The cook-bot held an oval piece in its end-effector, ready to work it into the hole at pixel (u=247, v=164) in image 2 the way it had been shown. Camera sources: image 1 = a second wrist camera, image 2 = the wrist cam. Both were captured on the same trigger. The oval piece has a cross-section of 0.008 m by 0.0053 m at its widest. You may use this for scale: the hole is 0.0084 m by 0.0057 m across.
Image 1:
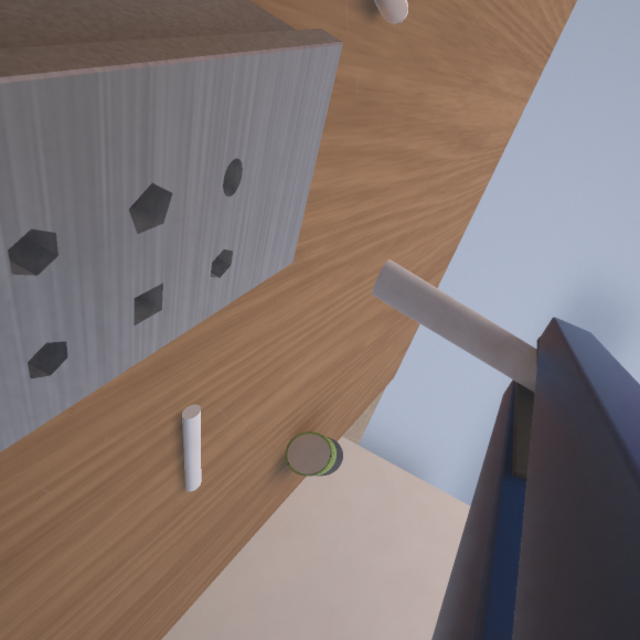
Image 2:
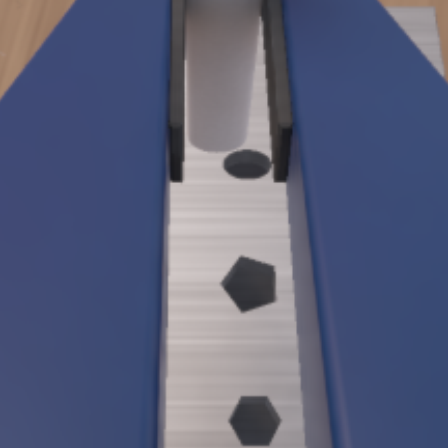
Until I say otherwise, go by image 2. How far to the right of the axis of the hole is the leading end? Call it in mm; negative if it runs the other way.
-4.8

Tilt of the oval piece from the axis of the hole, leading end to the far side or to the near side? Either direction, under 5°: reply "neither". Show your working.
If it were straight, the oval piece would be seen about 26° from end-on
It's seen about 24° from end-on
Its back end leans 26 - 24 = 2° to the near side, so its leading end points to the far side
Answer: neither

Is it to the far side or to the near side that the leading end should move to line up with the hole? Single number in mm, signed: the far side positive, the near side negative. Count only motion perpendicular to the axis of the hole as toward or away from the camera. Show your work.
Image 2: leading end at [217, 134], hole at [247, 164]
Image 1: leading end at [381, 277], hole at [232, 177]
Let g be the gap along the axis, d the offset away from image 2's camera, and s the offset to the right in image 2
s ≈ -4.8 mm
In image 2 it looks 3.5 mm out along the axis: 0.41 g + 0.91 d + 0.03 s = 3.5
In image 1 it looks 27.0 mm out along the axis: 0.88 g + 0.41 d + 0.22 s = 27.0
Solving: g = 38.0 mm, d = -13.1 mm
Answer: +13.1
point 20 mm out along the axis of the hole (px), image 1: [322, 230]
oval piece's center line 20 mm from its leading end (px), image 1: [475, 334]
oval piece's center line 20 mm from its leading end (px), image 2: [220, 62]
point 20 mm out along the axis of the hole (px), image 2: [253, 111]
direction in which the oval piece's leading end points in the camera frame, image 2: [0.00, 0.51, 0.86]
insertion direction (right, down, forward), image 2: [0.00, 0.53, 0.85]
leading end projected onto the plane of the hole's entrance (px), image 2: [212, 235]
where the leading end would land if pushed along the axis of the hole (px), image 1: [188, 165]
